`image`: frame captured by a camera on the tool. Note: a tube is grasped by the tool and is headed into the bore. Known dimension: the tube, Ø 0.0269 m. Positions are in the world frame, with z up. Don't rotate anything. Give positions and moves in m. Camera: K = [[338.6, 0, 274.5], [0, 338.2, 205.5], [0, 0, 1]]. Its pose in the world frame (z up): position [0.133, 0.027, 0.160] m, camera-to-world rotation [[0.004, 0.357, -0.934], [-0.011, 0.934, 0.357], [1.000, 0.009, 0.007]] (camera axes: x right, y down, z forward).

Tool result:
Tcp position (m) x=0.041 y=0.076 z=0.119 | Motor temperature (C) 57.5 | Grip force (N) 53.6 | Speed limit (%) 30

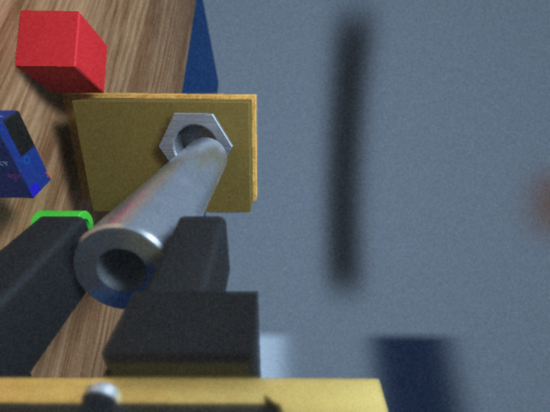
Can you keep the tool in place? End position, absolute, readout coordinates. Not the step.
x=0.041 y=0.076 z=0.119
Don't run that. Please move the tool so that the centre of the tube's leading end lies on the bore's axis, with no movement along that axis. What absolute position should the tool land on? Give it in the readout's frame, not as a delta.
x=0.041 y=0.070 z=0.110
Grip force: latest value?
53.6 N
